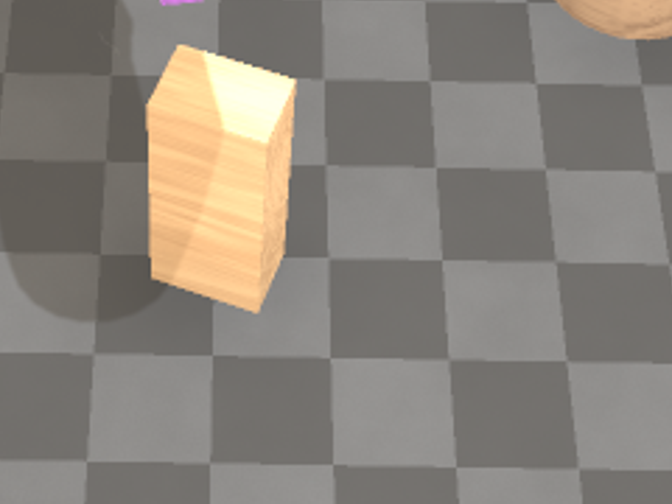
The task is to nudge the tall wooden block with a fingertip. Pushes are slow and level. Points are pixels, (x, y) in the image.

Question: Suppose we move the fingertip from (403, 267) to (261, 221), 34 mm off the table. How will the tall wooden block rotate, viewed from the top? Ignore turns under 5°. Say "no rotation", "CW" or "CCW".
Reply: no rotation

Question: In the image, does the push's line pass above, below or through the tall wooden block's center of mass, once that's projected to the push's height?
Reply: Through it

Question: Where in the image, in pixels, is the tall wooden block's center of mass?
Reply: (219, 183)
